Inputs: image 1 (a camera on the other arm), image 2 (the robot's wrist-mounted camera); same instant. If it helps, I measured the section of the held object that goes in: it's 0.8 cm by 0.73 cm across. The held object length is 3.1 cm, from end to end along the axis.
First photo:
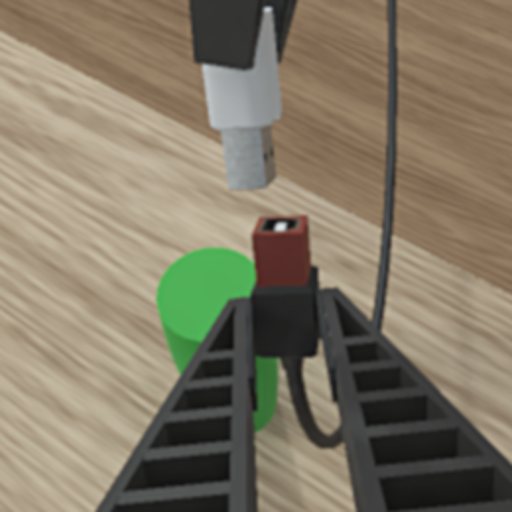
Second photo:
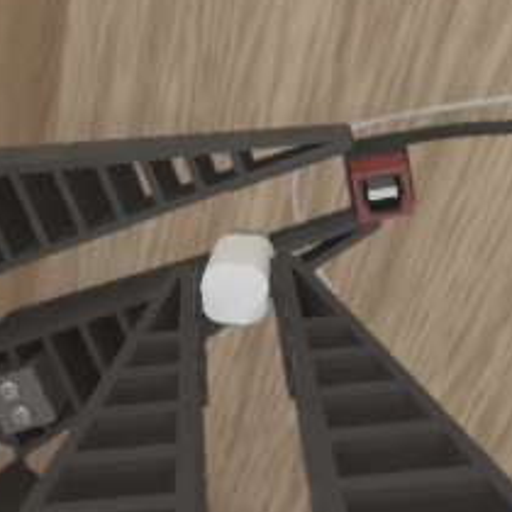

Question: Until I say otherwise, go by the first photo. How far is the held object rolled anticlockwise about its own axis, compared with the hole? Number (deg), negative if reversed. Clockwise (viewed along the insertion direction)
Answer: -12

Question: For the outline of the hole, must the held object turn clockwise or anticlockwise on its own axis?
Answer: Anticlockwise

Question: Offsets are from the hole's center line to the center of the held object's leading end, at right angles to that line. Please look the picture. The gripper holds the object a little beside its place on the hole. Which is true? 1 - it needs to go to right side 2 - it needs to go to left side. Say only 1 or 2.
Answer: 1

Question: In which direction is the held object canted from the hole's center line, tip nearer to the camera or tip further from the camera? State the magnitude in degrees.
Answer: Further, 1 degree

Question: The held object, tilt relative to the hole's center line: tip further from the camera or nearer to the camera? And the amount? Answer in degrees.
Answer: Further, 1 degree

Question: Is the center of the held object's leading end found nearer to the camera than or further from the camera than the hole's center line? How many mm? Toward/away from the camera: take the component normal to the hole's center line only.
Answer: Nearer, 30.2 mm

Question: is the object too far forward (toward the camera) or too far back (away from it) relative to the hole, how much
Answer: too far forward, 30.2 mm
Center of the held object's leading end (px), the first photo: [254, 183]
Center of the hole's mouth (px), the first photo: [280, 224]
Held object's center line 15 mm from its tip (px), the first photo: [244, 105]
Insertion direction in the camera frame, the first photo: [0.09, 0.91, 0.40]
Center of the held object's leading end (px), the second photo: [249, 244]
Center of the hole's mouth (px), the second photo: [383, 194]
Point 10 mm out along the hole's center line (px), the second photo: [386, 206]
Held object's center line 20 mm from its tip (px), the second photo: [240, 274]
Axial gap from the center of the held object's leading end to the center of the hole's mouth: 19.4 mm
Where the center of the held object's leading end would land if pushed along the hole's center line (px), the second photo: [254, 219]
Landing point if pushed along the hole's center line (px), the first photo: [263, 276]

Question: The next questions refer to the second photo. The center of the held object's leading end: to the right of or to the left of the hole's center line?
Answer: Left
